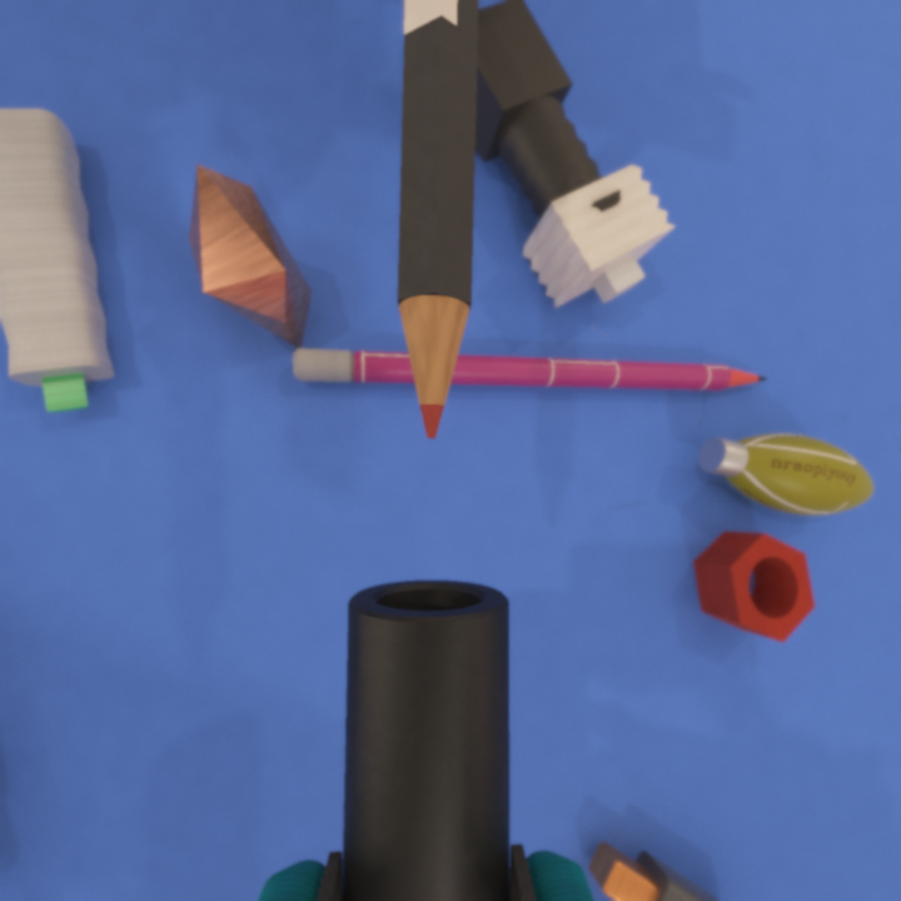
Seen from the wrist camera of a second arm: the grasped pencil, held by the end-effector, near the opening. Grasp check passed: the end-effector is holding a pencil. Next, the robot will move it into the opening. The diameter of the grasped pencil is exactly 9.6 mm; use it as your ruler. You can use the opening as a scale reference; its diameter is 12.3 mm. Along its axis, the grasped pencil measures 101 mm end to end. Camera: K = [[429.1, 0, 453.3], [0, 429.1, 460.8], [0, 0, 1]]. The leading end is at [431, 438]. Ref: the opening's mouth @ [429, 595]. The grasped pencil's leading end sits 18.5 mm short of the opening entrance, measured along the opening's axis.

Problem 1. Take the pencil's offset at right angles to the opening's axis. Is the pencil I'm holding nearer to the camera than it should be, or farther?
It's nearer than it should be.
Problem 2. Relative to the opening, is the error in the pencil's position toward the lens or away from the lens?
Toward the lens
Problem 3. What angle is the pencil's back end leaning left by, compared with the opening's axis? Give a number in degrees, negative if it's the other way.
-1
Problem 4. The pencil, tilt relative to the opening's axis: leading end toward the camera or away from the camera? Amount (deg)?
Away, 3°
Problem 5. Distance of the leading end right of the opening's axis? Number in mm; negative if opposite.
0.0
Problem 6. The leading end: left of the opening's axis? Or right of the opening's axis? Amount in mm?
0.0 mm
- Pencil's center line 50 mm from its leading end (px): [441, 18]
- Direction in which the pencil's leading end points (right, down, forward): [-0.02, 1.00, -0.02]
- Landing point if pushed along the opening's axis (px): [429, 599]
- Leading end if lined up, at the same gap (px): [430, 440]
